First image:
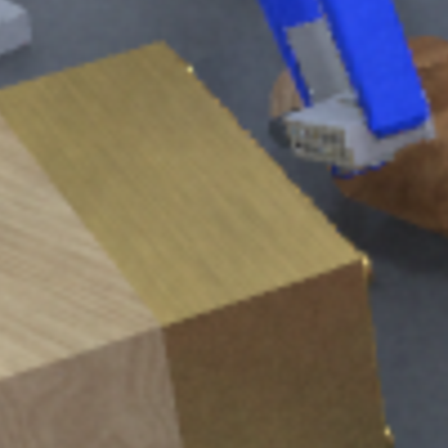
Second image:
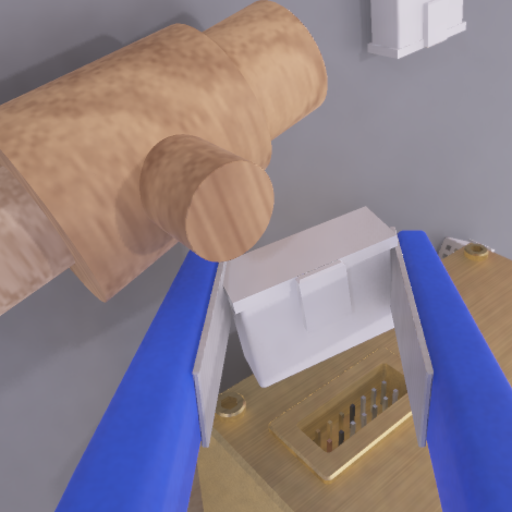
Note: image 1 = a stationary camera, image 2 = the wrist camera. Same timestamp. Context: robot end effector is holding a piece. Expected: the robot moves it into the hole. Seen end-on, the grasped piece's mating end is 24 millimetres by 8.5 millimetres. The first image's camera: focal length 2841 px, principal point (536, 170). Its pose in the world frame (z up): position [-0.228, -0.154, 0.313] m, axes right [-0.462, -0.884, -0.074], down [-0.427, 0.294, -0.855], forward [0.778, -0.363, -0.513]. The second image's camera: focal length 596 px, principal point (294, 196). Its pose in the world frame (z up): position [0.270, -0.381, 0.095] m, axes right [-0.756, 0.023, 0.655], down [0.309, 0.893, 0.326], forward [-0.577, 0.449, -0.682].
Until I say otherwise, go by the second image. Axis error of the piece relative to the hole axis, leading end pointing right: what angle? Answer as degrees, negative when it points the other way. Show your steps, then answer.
Leading end at (320, 340)
10 mm back along its center line: (312, 294)
If it were straight, that would be at (320, 289)
The difference has a component of 7.6 px left
At about 6.54 px/mm, that's 7.6 / 6.54 = 1.2 mm
Its back end leans asin(1.2 / 10) = 7° that way, so its leading end points right
Final answer: 7
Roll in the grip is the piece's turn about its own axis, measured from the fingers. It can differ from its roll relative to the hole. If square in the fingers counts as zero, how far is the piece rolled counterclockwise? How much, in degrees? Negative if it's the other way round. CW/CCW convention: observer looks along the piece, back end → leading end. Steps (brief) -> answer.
Across its leading end, its midline runs from (252, 371) to (384, 311)
Square in the fingers, that would run from (247, 346) to (395, 333)
So it's rolled about 25° counterclockwise
Final answer: 25
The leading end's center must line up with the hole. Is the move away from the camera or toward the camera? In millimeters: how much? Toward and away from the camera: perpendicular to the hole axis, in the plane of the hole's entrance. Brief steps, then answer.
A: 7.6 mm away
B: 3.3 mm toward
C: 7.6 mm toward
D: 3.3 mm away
The second image: leading end at (320, 340), hole at (358, 404)
The first image: leading end at (318, 143), hole at (236, 201)
Let g be the gap along the axis, d the offset away from the second image's camera, and s the offset to the right in the second image
s ≈ -6.7 mm
In the second image it looks 9.3 mm out along the axis: 0.7 g + 0.72 d + 0.03 s = 9.3
In the first image it looks -5.8 mm across the axis (down is positive): 0.97 d - 0.23 s = -5.8
Solving: g = 21.4 mm, d = -7.6 mm
Final answer: A
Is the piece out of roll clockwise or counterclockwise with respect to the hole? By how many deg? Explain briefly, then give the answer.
Across its leading end, its midline runs from (252, 371) to (384, 311)
Matched to the hole, that would run from (263, 385) to (371, 299)
So it's rolled about 17° clockwise
Final answer: Clockwise, 17°
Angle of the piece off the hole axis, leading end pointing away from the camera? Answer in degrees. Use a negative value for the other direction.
7
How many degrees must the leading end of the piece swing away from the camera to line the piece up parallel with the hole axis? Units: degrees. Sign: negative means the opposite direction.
-7
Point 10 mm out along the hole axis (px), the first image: (285, 185)
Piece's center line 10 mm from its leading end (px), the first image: (361, 124)
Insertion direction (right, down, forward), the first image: [-0.88, 0.29, -0.36]
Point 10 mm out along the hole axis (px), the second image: (359, 363)
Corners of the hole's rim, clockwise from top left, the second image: (294, 424), (384, 361), (417, 384), (328, 454)
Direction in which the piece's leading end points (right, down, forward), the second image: [0.15, 0.83, 0.54]
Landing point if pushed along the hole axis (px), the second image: (320, 434)
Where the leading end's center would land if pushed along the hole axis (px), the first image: (215, 175)
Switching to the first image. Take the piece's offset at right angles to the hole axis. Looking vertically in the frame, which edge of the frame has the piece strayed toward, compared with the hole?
The top edge
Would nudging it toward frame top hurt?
Yes
